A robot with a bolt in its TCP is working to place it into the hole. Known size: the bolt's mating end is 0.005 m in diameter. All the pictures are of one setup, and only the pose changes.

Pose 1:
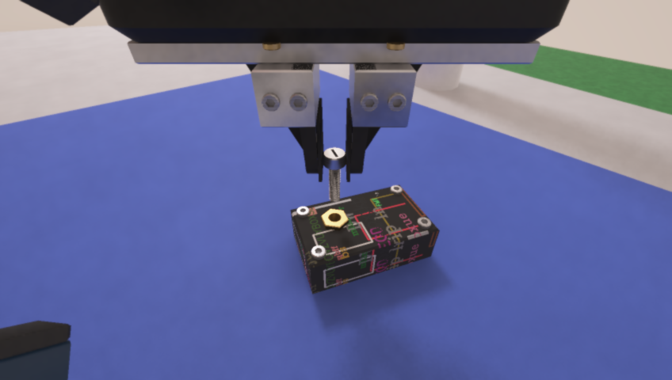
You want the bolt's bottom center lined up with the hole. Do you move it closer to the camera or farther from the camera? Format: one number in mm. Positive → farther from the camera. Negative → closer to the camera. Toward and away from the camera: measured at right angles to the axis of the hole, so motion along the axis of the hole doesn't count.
0.0

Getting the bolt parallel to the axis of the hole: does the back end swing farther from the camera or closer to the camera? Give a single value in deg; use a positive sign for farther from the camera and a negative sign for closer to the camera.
0
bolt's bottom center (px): (334,198)

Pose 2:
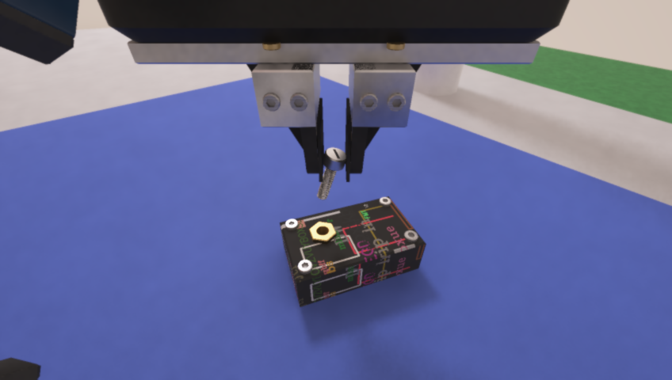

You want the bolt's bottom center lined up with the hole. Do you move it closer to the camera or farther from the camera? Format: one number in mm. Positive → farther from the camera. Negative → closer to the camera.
-3.8

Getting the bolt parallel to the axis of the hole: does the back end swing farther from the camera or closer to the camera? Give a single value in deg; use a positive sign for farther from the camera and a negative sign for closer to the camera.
+4
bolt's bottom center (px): (322,196)

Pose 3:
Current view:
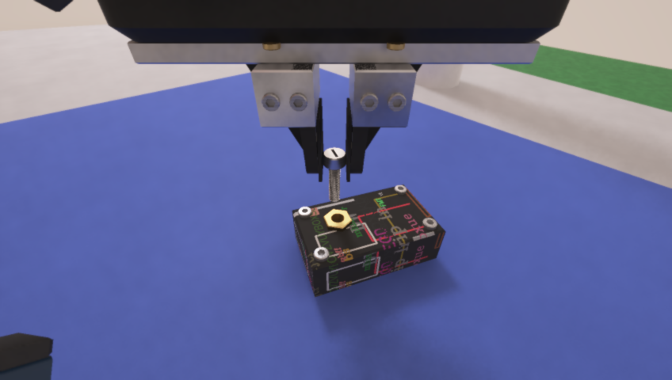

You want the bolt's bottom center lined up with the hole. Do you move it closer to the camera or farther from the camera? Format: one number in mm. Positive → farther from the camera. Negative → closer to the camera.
-2.9

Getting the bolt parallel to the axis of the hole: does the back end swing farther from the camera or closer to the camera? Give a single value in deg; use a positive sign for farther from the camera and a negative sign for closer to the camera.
0
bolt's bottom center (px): (334,198)

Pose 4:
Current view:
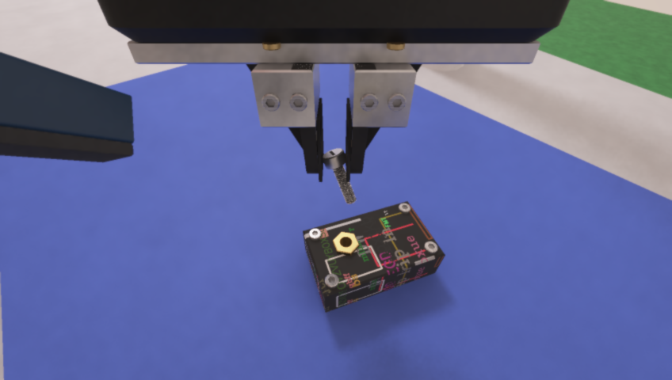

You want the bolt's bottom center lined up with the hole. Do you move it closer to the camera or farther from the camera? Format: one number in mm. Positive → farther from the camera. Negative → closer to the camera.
-4.3

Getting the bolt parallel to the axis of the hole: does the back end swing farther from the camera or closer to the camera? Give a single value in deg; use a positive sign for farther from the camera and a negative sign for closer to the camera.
-18
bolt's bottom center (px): (351,201)
